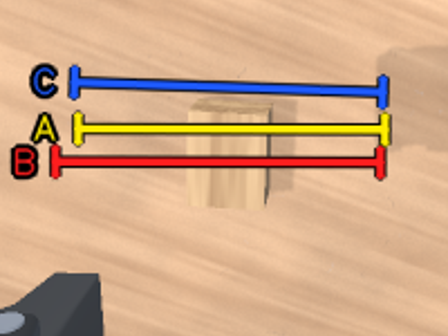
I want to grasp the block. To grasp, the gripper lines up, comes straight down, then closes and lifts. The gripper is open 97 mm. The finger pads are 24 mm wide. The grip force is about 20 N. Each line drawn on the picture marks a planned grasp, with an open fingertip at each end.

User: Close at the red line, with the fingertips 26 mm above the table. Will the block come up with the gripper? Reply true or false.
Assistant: false
